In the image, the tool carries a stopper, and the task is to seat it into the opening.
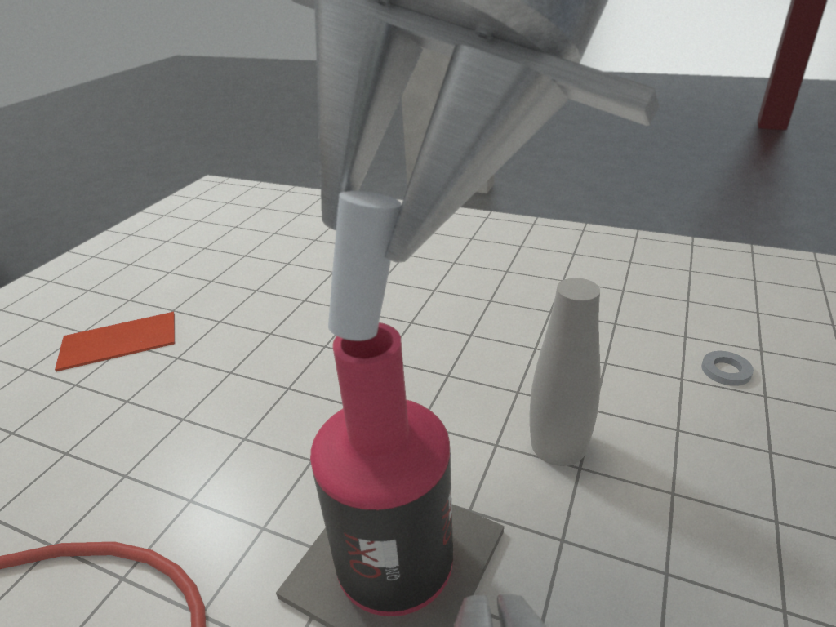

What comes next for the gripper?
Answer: Swing the stopper's rear end 14° left and 9° toward the camera, pivoting on its leading end. Shift the stopper 4 mm right and 4 mm away from the camera. Then push it straight in.

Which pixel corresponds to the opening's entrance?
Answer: (366, 341)

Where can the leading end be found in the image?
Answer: (352, 328)

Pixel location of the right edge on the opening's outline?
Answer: (393, 338)

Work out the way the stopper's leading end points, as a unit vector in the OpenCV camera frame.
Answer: [-0.17, 0.90, 0.40]

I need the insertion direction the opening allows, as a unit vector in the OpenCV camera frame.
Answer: [0.05, 0.82, 0.57]

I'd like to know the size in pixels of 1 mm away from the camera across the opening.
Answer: 1.7

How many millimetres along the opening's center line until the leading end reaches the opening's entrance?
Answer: 9 mm

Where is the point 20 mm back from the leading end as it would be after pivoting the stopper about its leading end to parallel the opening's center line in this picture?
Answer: (345, 278)

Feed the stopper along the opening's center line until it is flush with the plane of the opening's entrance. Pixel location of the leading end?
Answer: (355, 350)
